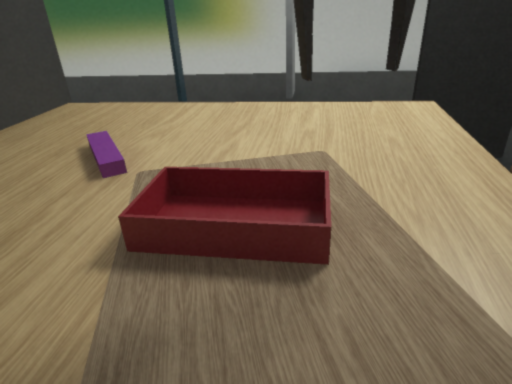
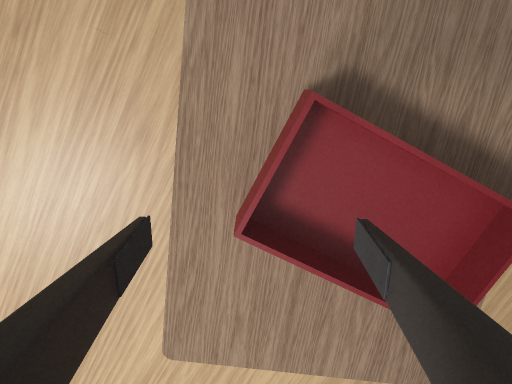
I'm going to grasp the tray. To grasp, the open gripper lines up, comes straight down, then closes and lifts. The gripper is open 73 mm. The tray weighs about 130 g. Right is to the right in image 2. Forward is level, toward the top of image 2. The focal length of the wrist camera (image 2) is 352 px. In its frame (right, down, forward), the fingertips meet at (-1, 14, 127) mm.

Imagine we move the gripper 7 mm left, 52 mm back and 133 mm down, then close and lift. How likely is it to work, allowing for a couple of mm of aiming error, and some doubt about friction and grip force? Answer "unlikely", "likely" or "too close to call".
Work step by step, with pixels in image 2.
Open fingertips: (196, 222) and (292, 224)
Their height above the table: 14 mm
Way in: clear.
The fingers overlap it by 25 mm from their tips.
Width at the pads: 17 mm
Once gripped, the pads press on it about 20° from head-on.
Weight: about 130 g
Center of mass: (376, 214), 100 mm horizontally from the middle of where it's gripped
The pads can hold that.
Answer: likely

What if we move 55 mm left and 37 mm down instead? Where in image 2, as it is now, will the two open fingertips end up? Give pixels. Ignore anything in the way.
(55, 197) and (214, 199)

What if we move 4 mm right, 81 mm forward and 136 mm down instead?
(204, 33) and (315, 35)
